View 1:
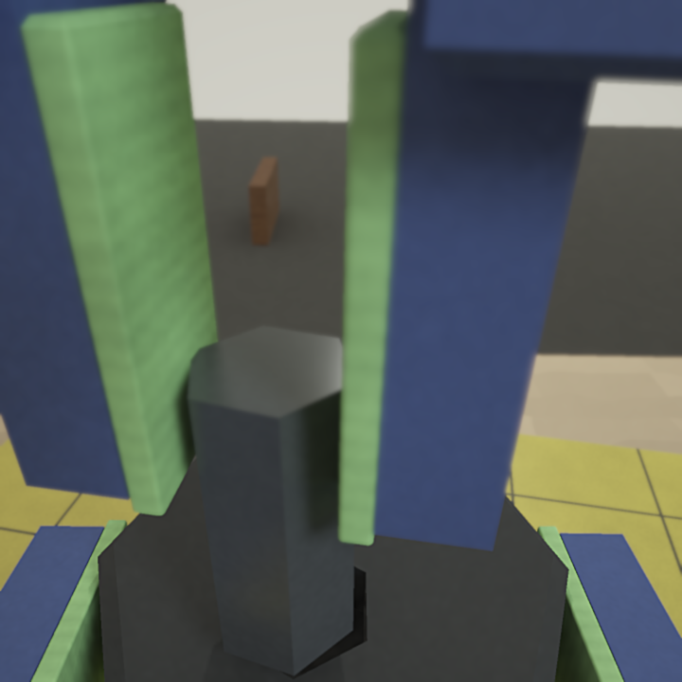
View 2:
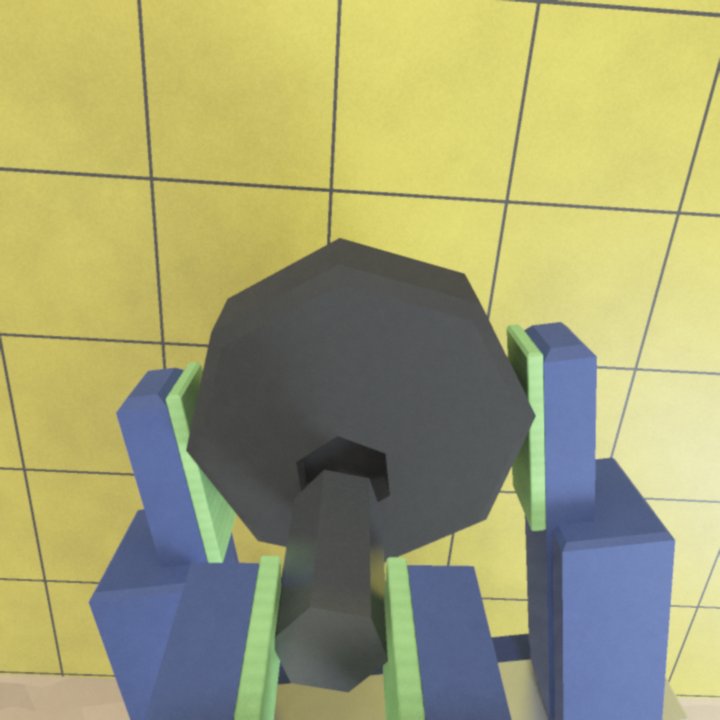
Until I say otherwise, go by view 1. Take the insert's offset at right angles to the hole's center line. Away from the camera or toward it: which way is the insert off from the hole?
toward
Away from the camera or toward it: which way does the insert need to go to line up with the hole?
away
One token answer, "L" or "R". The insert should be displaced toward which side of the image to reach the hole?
R
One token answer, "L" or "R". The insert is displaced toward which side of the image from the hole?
L
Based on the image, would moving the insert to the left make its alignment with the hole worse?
Yes
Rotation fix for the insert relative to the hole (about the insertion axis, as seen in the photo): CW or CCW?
CW
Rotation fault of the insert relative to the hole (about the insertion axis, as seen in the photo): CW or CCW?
CCW
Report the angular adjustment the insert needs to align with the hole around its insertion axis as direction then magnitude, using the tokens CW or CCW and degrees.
CW 12
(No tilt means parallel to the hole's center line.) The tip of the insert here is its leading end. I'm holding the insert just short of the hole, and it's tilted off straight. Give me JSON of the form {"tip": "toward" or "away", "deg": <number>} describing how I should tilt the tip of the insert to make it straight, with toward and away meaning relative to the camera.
{"tip": "away", "deg": 3}
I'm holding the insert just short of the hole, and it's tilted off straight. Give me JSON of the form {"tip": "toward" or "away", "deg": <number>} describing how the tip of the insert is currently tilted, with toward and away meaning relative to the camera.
{"tip": "toward", "deg": 3}
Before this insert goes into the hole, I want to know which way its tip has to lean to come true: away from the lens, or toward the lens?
Away from the lens
